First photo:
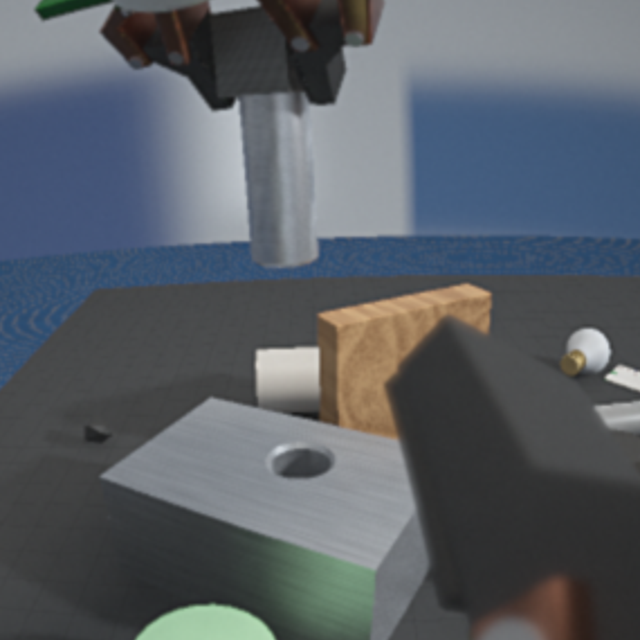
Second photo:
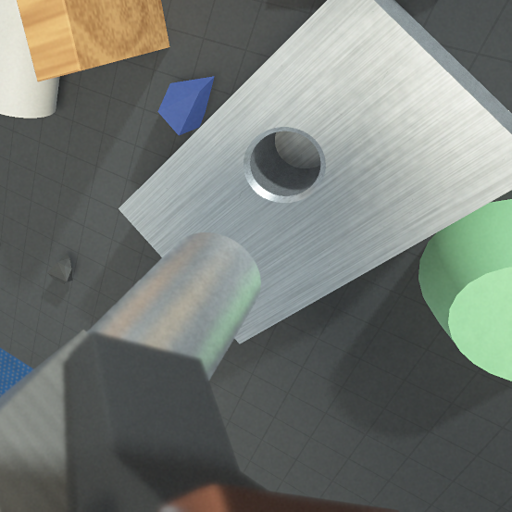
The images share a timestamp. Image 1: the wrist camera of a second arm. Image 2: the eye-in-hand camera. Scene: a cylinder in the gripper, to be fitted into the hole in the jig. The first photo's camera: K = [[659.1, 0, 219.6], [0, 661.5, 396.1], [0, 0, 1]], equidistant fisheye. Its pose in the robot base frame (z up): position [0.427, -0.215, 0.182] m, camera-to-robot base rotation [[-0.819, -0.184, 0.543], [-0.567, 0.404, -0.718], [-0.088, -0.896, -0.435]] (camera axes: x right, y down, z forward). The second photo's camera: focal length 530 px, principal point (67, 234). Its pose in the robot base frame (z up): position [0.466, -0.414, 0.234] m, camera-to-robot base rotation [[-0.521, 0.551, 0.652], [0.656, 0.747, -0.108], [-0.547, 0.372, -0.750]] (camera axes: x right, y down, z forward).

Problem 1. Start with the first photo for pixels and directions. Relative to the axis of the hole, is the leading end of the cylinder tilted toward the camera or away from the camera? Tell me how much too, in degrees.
0°

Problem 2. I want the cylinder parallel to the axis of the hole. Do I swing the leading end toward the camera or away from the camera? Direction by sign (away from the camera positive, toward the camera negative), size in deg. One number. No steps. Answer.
0

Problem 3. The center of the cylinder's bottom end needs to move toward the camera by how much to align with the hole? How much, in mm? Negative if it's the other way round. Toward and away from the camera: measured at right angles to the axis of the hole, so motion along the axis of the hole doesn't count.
-4

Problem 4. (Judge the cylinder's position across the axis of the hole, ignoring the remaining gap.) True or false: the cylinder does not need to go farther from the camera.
False
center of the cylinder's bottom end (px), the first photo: (284, 259)
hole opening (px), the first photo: (300, 459)
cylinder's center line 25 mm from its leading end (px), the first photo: (279, 184)
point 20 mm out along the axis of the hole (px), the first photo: (298, 413)
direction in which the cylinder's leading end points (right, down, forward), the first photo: [0.09, 0.90, 0.44]
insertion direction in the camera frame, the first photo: [0.09, 0.90, 0.44]
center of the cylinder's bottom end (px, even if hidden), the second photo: (213, 274)
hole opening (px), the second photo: (282, 165)
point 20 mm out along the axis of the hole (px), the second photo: (267, 183)
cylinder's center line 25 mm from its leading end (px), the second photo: (170, 328)
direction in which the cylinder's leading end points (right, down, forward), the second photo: [0.55, -0.37, 0.75]
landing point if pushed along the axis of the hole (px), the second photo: (291, 175)
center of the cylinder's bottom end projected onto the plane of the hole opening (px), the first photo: (294, 465)

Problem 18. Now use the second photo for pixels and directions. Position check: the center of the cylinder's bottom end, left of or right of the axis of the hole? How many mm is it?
4 mm right

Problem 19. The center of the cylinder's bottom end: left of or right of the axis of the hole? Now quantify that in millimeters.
4 mm right
